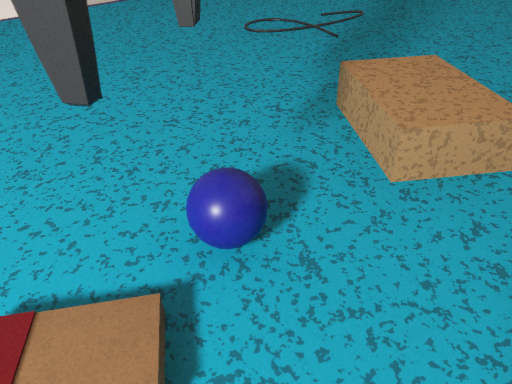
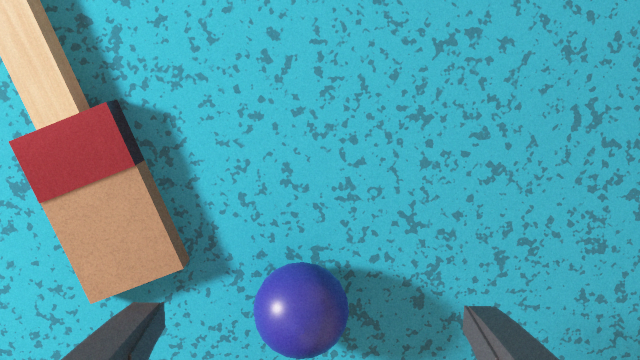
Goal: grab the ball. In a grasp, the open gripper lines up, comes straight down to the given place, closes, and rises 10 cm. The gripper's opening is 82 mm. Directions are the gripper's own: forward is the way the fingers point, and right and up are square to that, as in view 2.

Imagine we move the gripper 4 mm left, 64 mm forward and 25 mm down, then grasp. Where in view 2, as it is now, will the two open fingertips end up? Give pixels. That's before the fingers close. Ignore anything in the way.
(198, 304) and (409, 306)

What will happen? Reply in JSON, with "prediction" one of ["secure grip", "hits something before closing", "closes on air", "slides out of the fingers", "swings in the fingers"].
{"prediction": "secure grip"}
